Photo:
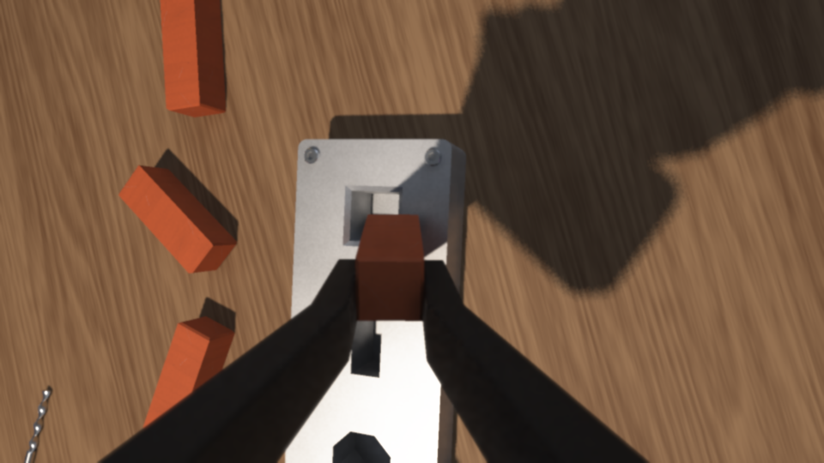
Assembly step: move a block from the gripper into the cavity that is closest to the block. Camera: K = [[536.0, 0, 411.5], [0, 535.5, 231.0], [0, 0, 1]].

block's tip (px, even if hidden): (393, 238)
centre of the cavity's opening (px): (372, 216)
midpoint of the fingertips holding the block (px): (390, 284)
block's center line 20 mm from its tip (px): (391, 257)
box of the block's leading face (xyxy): [370, 216, 415, 259]
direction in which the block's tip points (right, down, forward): [-0.02, -0.25, 0.97]
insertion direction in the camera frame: [0.31, -0.01, 0.95]
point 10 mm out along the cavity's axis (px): (359, 216)
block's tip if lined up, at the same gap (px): (367, 216)
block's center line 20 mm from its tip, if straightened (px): (367, 239)
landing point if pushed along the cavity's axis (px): (397, 237)
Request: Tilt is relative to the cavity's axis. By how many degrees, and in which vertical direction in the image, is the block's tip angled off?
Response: 14° up
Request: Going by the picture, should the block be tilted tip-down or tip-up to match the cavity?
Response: tip-down
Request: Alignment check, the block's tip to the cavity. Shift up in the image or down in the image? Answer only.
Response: up
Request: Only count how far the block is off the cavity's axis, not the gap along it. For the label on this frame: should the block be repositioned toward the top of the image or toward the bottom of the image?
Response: Top
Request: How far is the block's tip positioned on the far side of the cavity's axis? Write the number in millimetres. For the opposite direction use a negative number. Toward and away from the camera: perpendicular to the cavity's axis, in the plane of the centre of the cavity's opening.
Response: -8.3
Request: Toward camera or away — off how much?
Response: 8.3 mm toward the camera.
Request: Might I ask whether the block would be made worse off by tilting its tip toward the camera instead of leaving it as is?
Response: No
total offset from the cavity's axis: 10.6 mm
